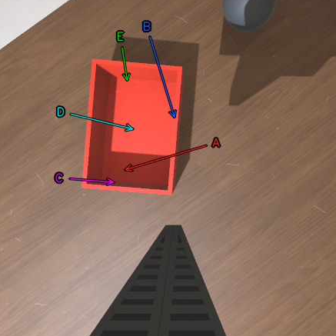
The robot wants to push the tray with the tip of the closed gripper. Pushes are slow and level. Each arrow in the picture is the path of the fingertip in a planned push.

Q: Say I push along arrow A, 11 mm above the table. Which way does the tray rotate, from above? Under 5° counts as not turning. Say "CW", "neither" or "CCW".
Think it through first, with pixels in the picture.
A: The push goes from (206, 145) to (125, 169).
In the picture, it goes mostly left.
The center of mass is at (138, 130).
The push's line passes below the center of mass.
Pushing left, below the center of mass, turns it clockwise.
Answer: CW
